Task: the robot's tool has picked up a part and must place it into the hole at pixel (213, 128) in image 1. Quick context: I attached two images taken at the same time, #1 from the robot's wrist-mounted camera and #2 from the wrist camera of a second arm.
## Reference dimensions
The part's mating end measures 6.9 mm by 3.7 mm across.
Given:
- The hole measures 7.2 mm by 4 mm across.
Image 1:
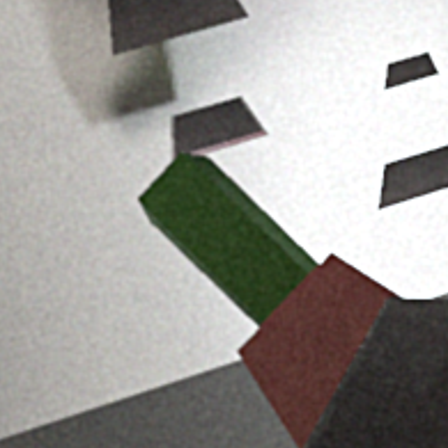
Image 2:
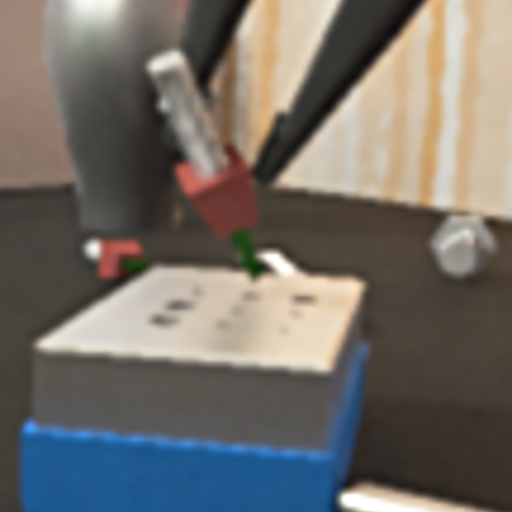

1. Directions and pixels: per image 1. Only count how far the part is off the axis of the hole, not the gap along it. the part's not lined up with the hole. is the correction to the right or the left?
to the right
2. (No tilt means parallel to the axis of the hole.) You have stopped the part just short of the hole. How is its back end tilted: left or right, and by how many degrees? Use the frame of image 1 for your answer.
Right, 25°
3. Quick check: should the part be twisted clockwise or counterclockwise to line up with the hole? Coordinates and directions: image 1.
clockwise
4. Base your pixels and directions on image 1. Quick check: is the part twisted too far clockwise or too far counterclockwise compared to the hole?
counterclockwise
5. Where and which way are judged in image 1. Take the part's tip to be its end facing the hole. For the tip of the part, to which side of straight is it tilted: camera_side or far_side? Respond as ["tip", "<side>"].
["tip", "camera_side"]
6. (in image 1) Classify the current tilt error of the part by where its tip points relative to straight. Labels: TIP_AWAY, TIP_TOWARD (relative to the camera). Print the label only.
TIP_TOWARD
